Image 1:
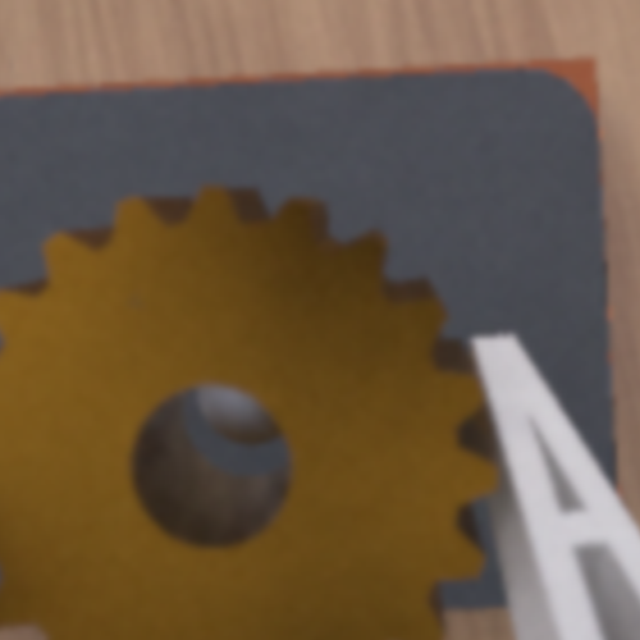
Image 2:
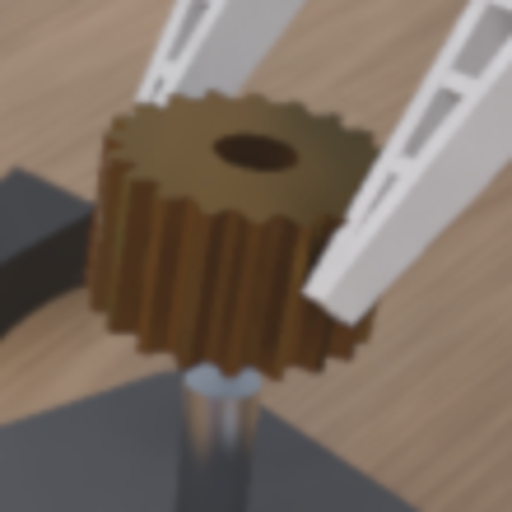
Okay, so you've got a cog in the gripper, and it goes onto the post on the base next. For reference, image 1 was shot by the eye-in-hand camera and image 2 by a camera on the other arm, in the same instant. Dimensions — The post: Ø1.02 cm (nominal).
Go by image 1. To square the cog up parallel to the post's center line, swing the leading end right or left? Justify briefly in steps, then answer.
Leading end at (247, 411)
20 mm back along its center line: (213, 462)
If it were straight, that would be at (235, 460)
The difference has a component of 21.2 px left
At about 14.51 px/mm, that's 21.2 / 14.51 = 1.5 mm
Its rear end leans asin(1.5 / 20) = 4° that way, so its leading end points right
Answer: left
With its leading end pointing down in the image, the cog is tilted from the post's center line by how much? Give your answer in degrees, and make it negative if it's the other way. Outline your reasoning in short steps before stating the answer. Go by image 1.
Leading end at (247, 411)
20 mm back along its center line: (213, 462)
If it were straight, that would be at (235, 460)
The difference has a component of 2.6 px down in the image
At about 14.57 px/mm, that's 2.6 / 14.57 = 0.2 mm
Its rear end leans asin(0.2 / 20) = 1° that way, so its leading end points up in the image
Answer: -1
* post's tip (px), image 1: (251, 391)
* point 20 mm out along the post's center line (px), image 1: (241, 429)
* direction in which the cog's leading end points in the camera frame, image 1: [0.13, 0.00, 0.99]
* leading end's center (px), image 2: (230, 301)
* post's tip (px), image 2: (223, 379)
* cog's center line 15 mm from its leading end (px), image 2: (247, 199)
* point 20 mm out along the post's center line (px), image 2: (237, 243)
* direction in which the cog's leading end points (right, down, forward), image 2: [-0.22, 0.75, 0.62]
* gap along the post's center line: 11.6 mm
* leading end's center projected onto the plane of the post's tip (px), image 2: (222, 379)
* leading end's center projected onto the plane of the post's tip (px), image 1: (252, 391)
